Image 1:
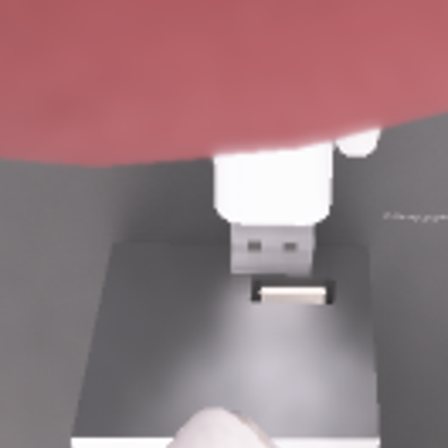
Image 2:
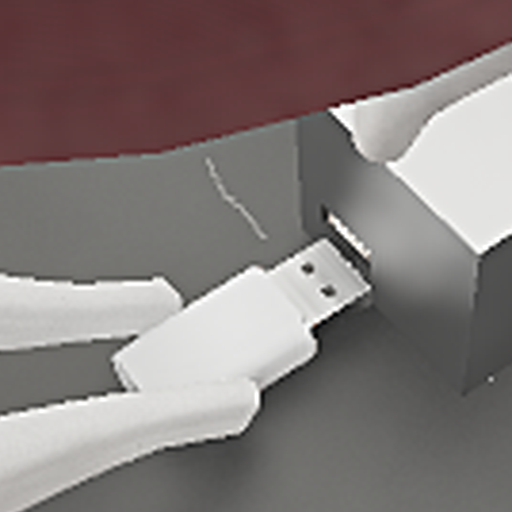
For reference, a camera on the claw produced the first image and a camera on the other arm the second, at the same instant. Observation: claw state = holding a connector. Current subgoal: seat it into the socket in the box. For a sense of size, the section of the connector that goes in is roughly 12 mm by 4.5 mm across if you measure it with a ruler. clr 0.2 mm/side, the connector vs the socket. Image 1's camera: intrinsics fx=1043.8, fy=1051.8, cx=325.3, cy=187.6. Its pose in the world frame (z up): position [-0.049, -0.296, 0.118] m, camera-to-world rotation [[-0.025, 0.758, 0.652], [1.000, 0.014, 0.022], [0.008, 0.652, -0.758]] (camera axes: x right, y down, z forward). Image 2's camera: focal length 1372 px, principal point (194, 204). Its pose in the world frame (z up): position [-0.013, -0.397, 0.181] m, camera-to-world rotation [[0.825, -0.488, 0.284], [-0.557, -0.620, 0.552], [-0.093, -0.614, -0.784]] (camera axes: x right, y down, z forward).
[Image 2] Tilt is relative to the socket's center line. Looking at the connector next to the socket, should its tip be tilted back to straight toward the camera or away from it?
Its tip should be tilted back away from the camera.
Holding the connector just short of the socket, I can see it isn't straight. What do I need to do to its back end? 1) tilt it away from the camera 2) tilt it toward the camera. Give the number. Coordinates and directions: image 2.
2
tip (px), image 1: (272, 264)
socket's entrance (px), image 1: (292, 290)
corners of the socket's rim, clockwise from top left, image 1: (251, 278), (334, 279), (334, 303), (249, 302)
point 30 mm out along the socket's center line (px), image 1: (293, 128)
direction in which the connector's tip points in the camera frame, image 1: [-0.04, 0.77, 0.64]
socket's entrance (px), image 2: (344, 236)
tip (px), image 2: (349, 269)
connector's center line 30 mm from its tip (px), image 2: (186, 371)
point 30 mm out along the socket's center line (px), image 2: (183, 338)
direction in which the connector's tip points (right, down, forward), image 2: [0.83, -0.49, 0.26]
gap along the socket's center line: 2 mm
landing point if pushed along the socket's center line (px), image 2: (357, 264)
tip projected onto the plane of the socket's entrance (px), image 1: (272, 272)
